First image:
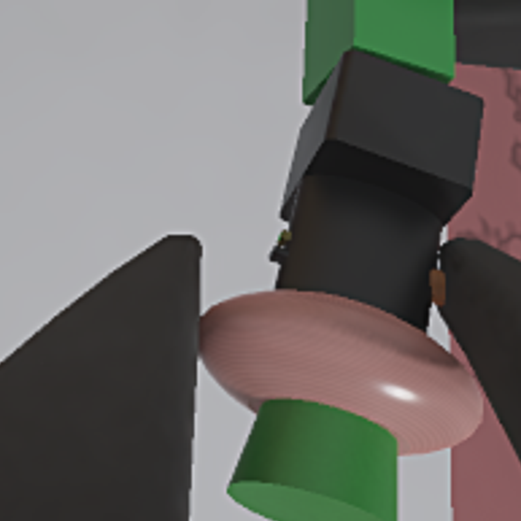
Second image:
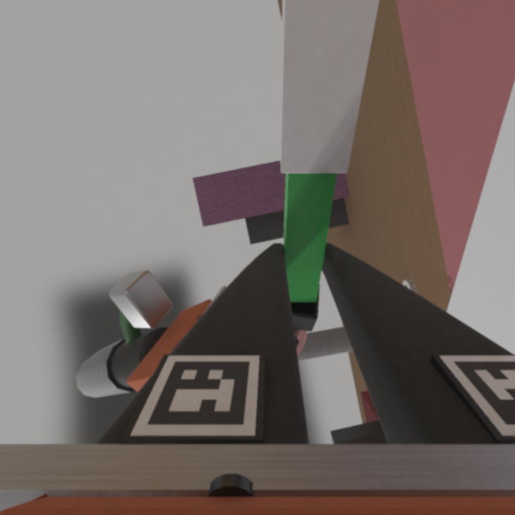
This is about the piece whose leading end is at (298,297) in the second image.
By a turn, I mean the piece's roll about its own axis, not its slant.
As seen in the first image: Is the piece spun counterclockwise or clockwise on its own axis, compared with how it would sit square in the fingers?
Clockwise
